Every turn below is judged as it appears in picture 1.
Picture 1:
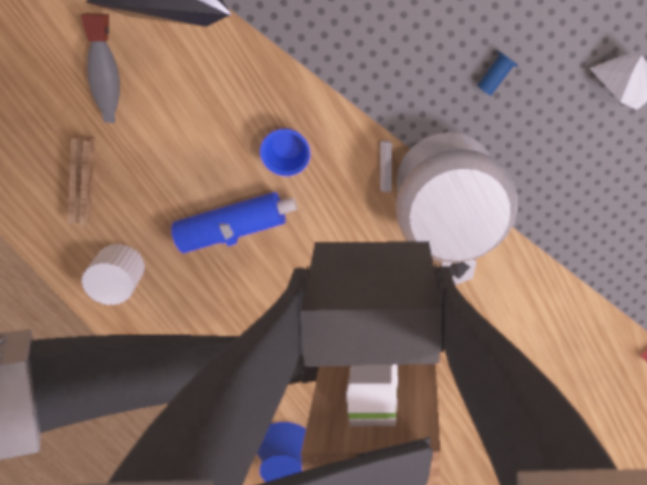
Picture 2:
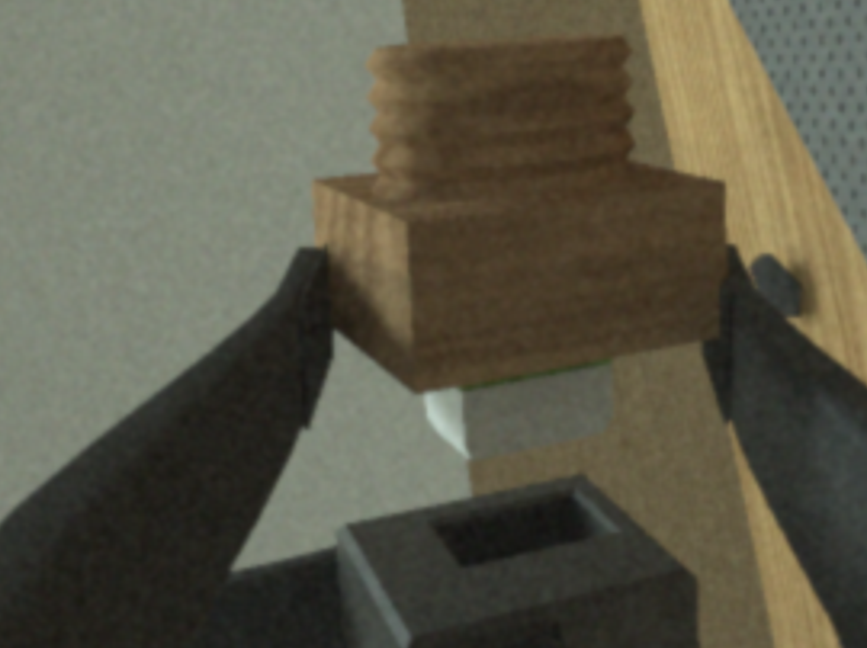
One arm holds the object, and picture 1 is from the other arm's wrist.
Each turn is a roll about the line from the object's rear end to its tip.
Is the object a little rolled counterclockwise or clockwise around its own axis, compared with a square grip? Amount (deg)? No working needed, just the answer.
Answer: clockwise, 24°
